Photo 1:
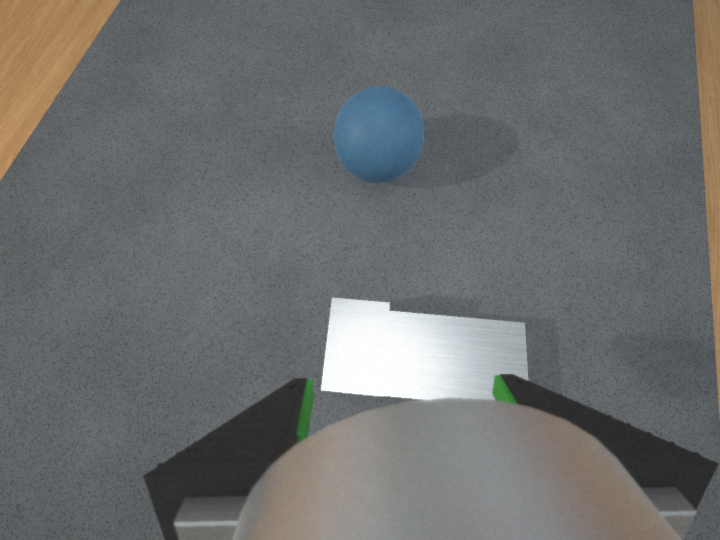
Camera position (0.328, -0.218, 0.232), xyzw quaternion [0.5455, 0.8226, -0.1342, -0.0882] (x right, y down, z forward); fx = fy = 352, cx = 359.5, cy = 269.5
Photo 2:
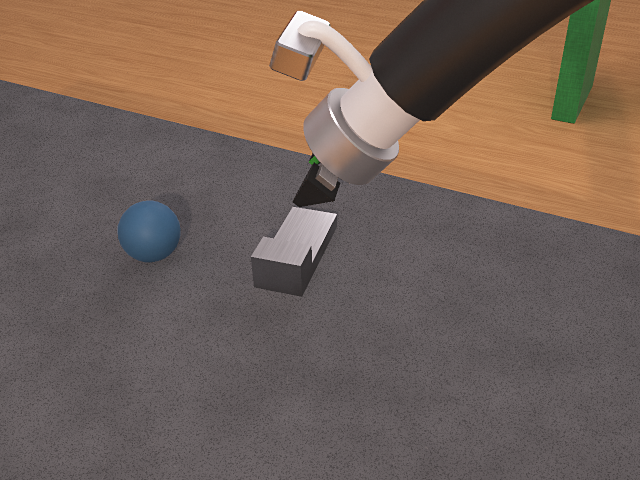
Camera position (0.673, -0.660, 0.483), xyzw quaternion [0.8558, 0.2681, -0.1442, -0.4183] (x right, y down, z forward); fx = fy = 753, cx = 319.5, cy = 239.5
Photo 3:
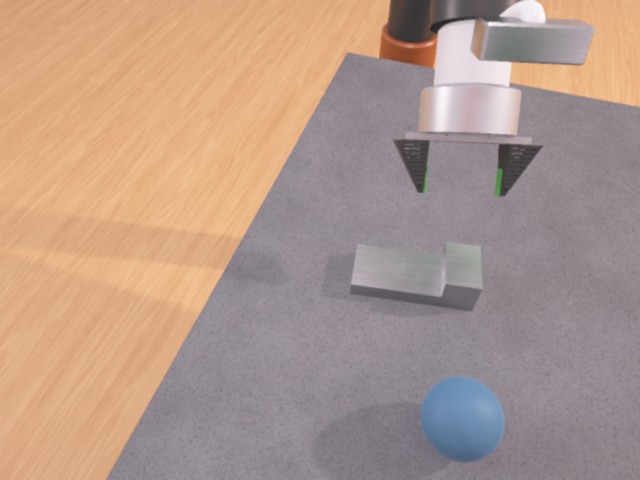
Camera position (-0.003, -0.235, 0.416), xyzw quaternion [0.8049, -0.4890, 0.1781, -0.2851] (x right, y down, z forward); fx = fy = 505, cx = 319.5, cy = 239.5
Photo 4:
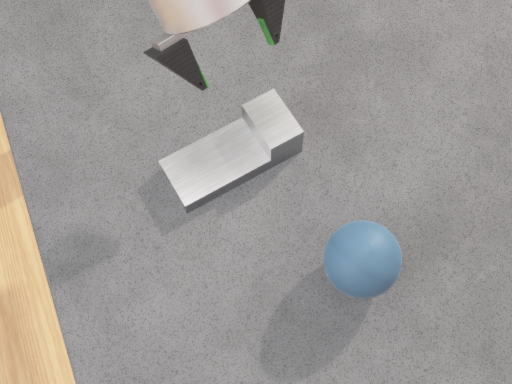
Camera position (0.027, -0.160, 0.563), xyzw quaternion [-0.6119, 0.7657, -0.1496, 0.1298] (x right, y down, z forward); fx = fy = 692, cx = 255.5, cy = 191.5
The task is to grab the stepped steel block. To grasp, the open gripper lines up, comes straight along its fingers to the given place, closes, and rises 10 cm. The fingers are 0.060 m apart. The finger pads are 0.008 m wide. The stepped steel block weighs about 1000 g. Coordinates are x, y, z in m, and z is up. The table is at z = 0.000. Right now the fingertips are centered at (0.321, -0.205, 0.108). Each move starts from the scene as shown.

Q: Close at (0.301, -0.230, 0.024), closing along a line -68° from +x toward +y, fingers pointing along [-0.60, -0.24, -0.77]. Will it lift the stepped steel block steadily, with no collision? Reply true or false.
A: true

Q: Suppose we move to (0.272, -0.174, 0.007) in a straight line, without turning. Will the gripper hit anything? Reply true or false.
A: true

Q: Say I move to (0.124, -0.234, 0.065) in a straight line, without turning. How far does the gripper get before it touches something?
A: All the way
